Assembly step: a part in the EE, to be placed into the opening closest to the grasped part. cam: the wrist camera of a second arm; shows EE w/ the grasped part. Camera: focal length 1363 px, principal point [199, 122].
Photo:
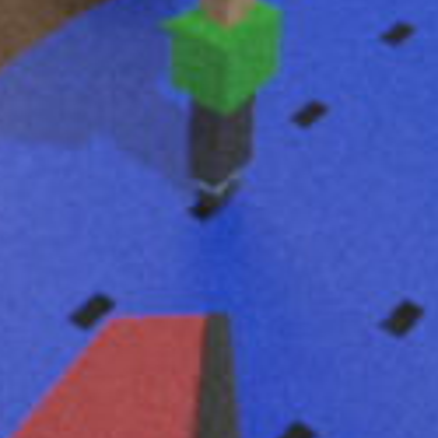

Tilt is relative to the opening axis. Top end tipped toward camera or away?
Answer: away
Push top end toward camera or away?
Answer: toward
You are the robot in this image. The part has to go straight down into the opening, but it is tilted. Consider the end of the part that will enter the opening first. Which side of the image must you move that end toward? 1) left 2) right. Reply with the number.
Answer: 2
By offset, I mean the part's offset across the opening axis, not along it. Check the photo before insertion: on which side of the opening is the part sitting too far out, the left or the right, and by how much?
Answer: The right, 1.5 mm
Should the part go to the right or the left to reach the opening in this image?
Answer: The left
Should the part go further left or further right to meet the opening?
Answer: left
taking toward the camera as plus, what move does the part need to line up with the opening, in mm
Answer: +2.1 mm
